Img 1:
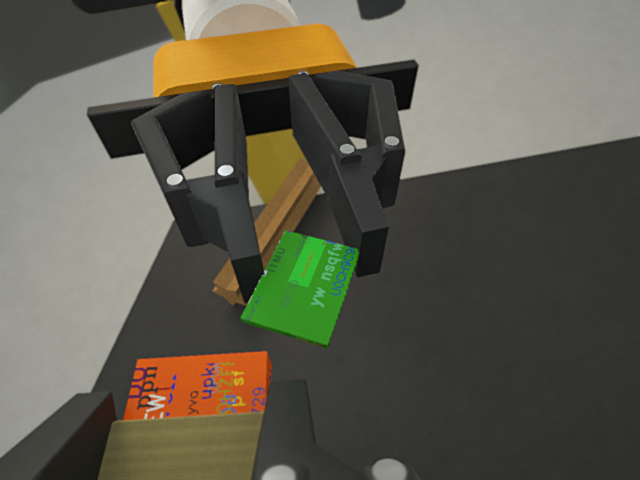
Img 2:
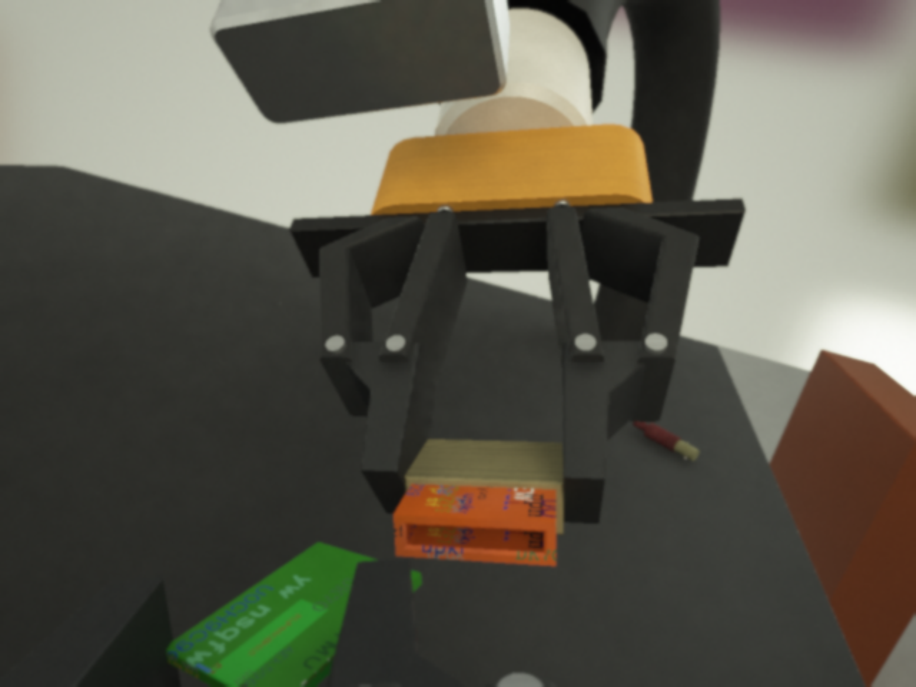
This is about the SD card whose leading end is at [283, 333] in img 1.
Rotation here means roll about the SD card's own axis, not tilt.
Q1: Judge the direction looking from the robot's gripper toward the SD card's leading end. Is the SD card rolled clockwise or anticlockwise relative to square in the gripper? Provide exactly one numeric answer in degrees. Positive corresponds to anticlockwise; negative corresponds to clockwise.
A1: 0
